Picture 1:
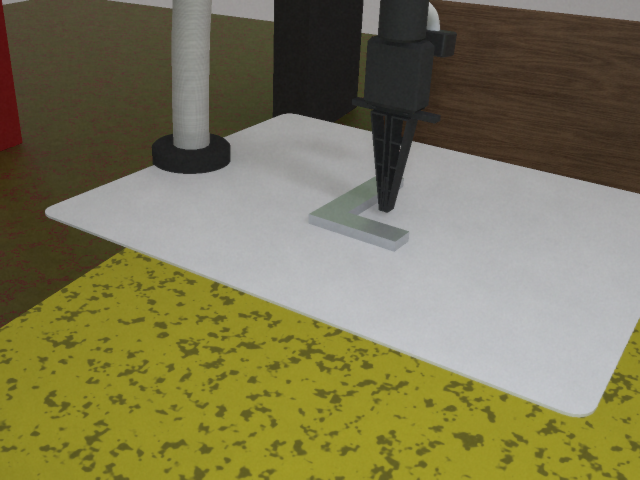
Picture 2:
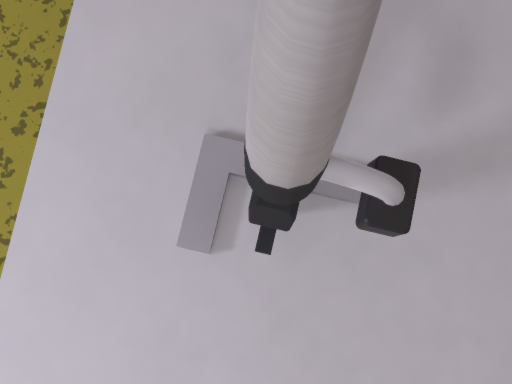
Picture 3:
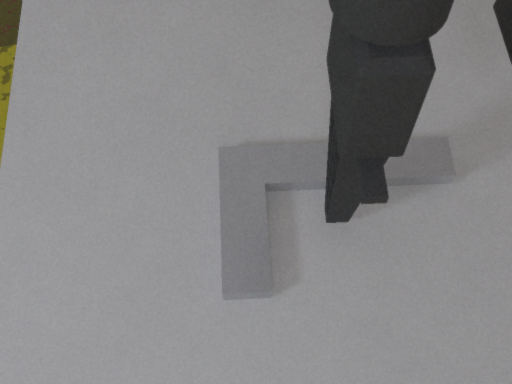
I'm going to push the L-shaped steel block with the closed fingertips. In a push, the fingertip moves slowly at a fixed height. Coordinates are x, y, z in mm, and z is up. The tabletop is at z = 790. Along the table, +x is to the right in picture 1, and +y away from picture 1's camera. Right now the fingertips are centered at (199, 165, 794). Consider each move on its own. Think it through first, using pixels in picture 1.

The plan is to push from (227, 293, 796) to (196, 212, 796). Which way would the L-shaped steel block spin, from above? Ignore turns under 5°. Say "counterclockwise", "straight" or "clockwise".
Center of mass: (362, 209)
Path: (401, 164) to (379, 190)
Looking along the push, its line passes 2 mm left of the center of mass.
That leaves almost no lever to turn it.
Answer: straight

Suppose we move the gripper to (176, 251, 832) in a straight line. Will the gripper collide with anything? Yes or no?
Path of the gripper's tip: (386, 209) to (361, 145)
Height above the table: 4 mm to 42 mm
Nothing is in the way.
Answer: No

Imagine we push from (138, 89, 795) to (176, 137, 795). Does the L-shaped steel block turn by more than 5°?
Center of mass: (362, 209)
Path: (325, 241) to (365, 220)
Looking along the push, its line passes 17 mm right of the center of mass.
Pushing on the right turns it counterclockwise.
Answer: Yes.

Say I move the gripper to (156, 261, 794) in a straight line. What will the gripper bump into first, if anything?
Path of the gripper's tip: (386, 209) to (340, 173)
Height above the table: 4 mm to 4 mm
After 18 mm, a finger hits the L-shaped steel block at (376, 194).
Answer: The L-shaped steel block

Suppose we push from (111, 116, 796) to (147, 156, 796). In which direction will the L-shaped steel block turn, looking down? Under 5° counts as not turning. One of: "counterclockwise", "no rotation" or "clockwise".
Center of mass: (362, 209)
Path: (297, 225) to (334, 210)
Looking along the push, its line passes 16 mm left of the center of mass.
Pushing on the left turns it clockwise.
Answer: clockwise

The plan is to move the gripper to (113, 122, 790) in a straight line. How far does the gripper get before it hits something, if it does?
Path of the gripper's tip: (386, 209) to (299, 229)
Height above the table: 4 mm to 0 mm
After 30 mm, a finger hits the L-shaped steel block at (359, 205).
Answer: About 30 mm
